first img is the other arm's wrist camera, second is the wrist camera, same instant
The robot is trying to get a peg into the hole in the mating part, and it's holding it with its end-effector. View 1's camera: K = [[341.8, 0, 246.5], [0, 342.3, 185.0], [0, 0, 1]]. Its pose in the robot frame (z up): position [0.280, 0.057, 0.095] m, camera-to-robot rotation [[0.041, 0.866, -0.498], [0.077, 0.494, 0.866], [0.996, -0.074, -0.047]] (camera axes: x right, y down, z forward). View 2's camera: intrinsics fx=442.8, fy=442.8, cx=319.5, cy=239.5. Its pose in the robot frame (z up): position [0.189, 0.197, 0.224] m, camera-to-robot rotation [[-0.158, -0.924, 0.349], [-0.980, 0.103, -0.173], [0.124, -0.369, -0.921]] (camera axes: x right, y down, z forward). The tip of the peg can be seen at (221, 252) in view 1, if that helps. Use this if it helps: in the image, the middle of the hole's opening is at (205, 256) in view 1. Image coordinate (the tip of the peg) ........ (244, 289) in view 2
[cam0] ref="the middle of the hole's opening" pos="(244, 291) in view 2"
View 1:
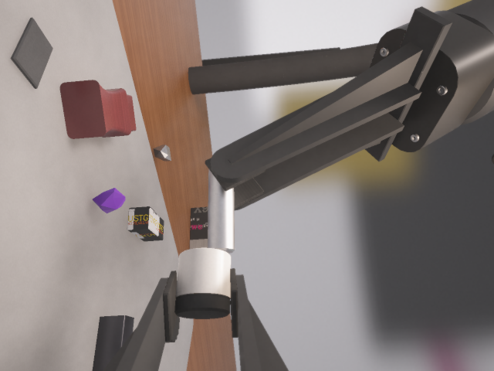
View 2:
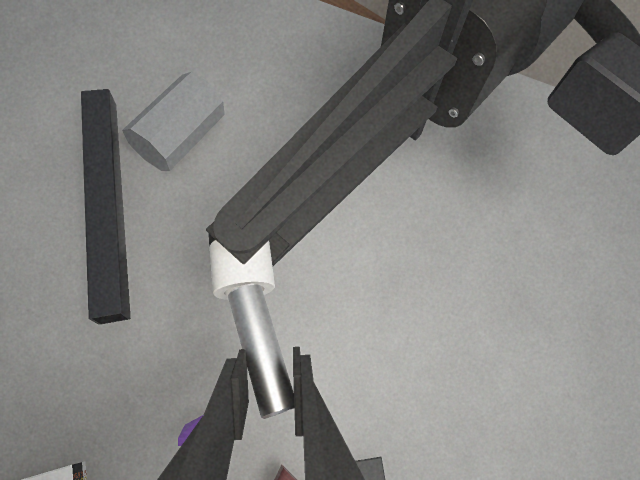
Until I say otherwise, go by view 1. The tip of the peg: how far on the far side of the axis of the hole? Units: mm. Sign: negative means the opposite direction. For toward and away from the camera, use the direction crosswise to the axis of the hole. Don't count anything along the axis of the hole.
-1

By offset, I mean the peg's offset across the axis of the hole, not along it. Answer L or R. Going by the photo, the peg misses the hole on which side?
R

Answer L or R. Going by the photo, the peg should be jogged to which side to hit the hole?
L

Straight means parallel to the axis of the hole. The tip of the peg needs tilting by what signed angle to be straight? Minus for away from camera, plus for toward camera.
+10°
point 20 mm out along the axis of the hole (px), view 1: (206, 213)
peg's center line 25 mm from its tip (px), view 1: (221, 197)
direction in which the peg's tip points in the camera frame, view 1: [0.03, 0.94, -0.34]
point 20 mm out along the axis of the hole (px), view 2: (250, 347)
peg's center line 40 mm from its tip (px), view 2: (278, 407)
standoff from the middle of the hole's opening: 1 mm
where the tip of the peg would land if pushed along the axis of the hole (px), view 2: (243, 285)
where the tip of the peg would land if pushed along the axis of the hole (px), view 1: (221, 255)
